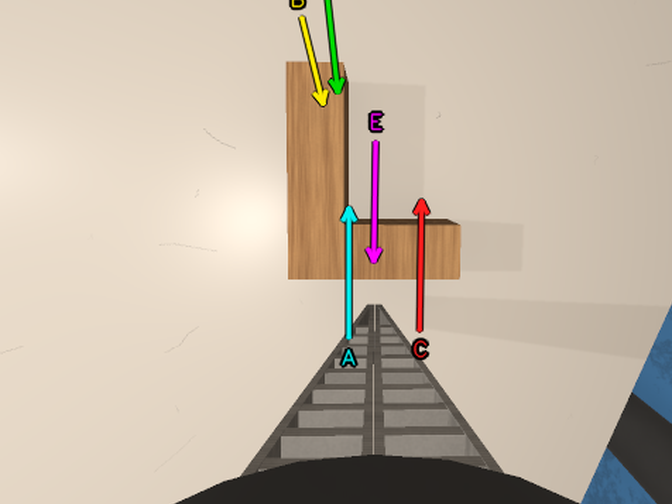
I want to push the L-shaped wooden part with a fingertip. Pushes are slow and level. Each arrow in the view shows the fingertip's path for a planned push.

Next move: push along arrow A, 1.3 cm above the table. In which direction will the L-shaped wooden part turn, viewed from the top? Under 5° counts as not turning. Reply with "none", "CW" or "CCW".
none

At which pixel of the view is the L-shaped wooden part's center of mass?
(349, 200)

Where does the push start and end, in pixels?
From (348, 337) to (348, 208)
